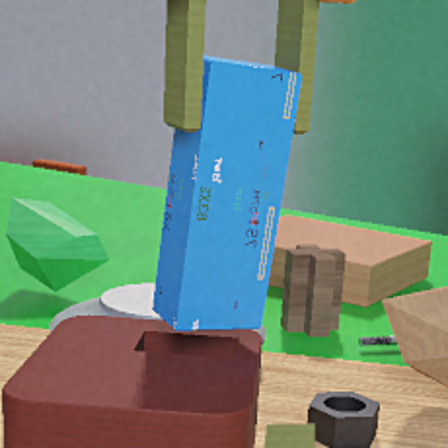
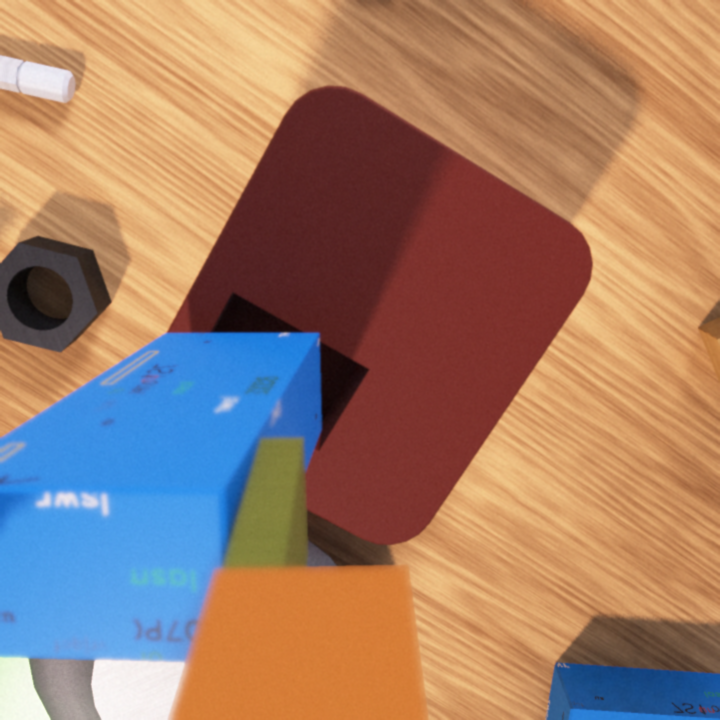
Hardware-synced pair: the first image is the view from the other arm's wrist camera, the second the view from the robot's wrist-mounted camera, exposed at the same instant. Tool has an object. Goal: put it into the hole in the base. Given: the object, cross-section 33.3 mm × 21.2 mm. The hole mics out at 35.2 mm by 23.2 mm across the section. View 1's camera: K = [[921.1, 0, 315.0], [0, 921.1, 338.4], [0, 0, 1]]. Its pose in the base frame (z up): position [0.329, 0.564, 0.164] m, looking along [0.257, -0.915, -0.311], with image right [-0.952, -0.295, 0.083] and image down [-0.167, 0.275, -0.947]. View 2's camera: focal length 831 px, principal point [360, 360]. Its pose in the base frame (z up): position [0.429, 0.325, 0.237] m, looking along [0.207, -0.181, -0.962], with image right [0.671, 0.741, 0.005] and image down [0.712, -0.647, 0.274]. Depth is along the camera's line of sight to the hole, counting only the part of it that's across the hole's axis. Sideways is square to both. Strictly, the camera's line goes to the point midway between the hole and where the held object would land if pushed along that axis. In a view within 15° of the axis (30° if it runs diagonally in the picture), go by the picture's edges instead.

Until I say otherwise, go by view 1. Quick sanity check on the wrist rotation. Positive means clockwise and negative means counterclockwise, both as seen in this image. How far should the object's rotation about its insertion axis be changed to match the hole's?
31°
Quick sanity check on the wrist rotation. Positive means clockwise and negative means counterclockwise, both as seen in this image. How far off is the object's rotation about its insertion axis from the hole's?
-31°
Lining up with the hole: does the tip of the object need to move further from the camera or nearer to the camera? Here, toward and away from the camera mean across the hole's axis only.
Nearer
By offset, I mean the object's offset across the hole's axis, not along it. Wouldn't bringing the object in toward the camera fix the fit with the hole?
Yes
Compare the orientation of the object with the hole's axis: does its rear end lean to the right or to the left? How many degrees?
5° right
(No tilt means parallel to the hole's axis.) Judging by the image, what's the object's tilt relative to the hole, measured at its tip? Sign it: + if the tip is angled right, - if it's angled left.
-5°
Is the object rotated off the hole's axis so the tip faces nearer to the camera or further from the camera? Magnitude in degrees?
1° further
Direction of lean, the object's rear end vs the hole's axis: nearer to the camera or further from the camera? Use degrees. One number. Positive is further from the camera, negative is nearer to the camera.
-1
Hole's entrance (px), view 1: [188, 344]
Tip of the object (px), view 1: [206, 320]
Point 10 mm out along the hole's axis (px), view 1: [189, 317]
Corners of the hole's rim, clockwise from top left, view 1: [144, 330], [239, 338], [234, 358], [133, 350]
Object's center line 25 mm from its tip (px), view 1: [216, 253]
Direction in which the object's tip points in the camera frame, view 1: [-0.17, 0.93, 0.32]
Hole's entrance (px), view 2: [277, 373]
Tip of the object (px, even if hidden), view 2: [244, 380]
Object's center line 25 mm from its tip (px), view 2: [217, 413]
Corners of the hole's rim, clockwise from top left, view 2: [232, 291], [369, 369], [318, 451], [184, 378]
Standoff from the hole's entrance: 8.9 mm
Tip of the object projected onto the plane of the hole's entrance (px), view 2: [249, 369]
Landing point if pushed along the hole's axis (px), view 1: [205, 343]
